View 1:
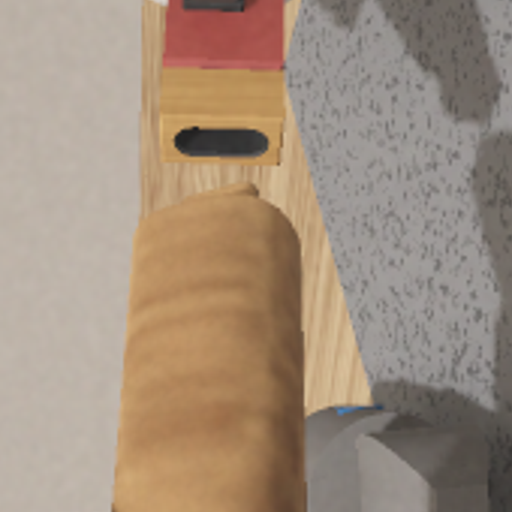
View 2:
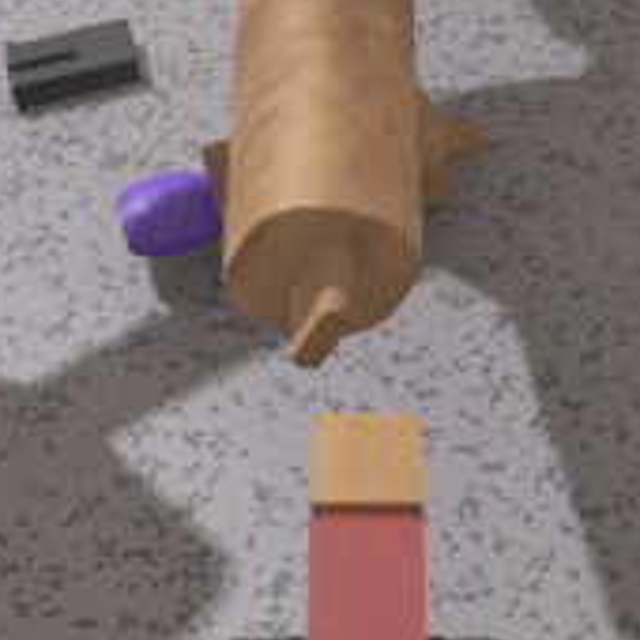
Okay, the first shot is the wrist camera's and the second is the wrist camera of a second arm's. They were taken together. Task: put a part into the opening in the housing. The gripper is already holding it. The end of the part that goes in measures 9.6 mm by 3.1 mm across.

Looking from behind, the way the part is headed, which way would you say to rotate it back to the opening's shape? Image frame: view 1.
Clockwise.

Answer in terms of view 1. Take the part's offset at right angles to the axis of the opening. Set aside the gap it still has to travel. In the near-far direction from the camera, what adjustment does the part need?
Move it farther from the camera.

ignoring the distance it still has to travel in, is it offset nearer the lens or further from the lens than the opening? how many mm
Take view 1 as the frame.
nearer the lens, 4.0 mm
